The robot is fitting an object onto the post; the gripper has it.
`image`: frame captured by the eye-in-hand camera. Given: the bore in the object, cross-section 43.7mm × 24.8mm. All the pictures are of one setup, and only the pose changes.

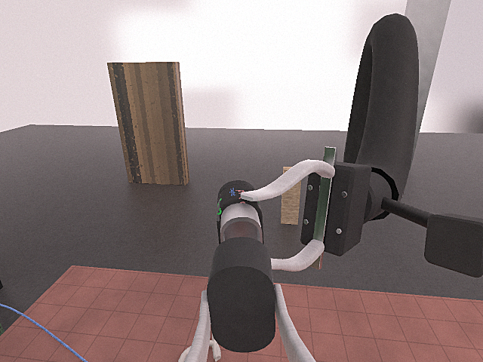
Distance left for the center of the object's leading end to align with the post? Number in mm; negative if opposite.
-1.0
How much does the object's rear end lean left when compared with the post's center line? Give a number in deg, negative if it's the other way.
5
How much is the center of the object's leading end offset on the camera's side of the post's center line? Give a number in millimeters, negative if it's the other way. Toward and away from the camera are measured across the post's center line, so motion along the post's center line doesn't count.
-2.4
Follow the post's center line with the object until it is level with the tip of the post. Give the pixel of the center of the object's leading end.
(241, 254)
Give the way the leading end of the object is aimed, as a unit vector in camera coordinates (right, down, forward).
[0.03, -0.34, 0.94]

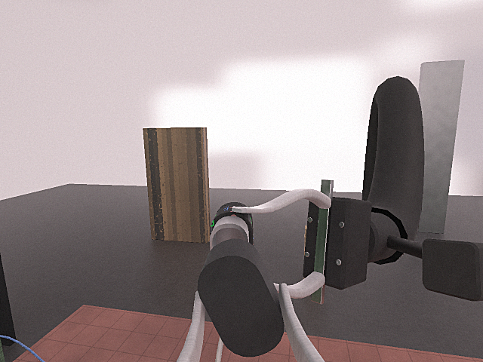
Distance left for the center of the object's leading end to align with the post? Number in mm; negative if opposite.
8.6
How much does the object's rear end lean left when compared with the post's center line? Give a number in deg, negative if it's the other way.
0
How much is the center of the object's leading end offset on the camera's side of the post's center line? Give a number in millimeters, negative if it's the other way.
-0.5
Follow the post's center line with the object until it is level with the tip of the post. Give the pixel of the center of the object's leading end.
(243, 260)
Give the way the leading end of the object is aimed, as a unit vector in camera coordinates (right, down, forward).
[0.03, -0.12, 0.99]

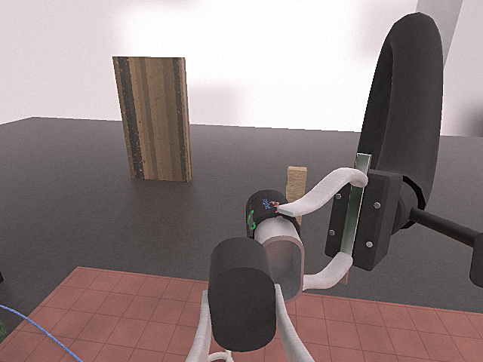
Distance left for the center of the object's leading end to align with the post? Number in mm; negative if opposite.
-20.6
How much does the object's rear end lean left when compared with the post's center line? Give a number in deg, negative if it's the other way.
-1
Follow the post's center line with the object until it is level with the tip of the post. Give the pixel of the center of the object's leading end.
(240, 276)
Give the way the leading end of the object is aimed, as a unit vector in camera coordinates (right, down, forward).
[-0.06, -0.36, 0.93]

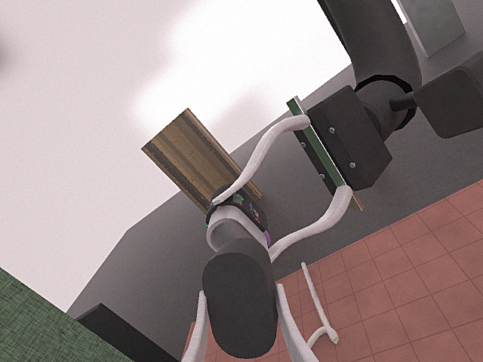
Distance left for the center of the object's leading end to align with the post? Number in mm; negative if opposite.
4.6
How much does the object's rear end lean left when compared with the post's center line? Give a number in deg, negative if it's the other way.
11
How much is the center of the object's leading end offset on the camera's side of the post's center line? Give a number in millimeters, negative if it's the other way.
-5.4
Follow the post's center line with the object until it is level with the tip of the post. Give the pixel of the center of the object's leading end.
(246, 255)
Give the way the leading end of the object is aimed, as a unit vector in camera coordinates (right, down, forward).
[0.18, -0.08, 0.98]
